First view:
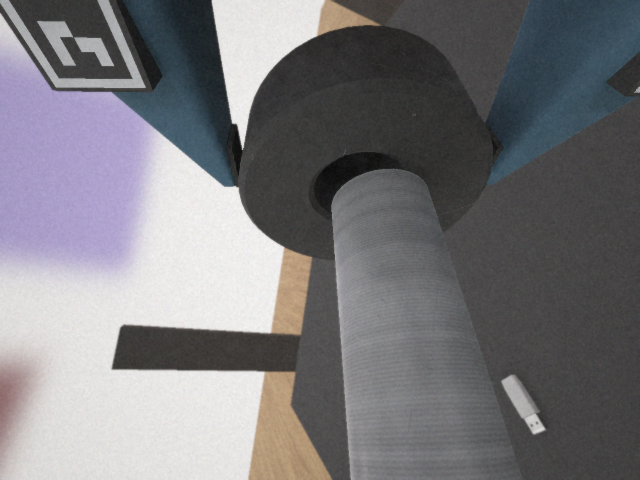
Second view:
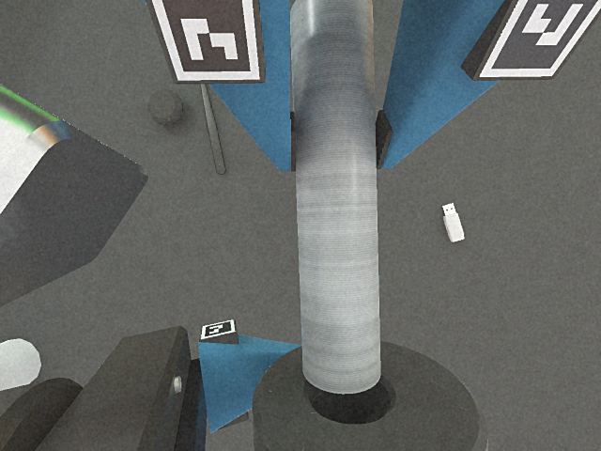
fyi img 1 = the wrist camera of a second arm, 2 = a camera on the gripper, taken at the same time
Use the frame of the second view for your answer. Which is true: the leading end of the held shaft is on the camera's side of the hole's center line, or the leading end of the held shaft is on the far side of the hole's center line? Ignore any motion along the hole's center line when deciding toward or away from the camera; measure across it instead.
far side
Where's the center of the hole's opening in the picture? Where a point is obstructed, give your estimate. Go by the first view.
(360, 193)
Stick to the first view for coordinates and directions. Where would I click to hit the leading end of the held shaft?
(379, 204)
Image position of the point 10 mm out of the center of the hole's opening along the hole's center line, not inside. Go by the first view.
(365, 220)
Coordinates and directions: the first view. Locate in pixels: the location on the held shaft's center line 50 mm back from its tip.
(417, 407)
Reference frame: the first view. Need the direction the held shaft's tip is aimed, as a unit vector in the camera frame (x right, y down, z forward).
[-0.03, -0.83, 0.55]
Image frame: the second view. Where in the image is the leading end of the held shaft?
(341, 368)
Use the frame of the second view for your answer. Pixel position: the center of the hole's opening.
(348, 389)
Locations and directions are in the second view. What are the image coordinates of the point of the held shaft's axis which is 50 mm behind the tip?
(336, 228)
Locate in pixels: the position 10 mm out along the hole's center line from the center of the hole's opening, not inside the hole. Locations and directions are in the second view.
(347, 360)
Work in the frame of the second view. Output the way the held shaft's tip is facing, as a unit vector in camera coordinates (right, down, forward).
[0.04, 1.00, 0.05]
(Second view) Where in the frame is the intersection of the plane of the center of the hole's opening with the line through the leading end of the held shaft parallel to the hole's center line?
(341, 381)
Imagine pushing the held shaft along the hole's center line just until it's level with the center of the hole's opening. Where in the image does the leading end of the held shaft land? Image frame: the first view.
(376, 192)
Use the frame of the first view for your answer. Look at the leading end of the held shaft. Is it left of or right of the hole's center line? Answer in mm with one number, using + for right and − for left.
5
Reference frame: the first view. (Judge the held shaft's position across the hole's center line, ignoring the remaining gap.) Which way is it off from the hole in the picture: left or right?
Right
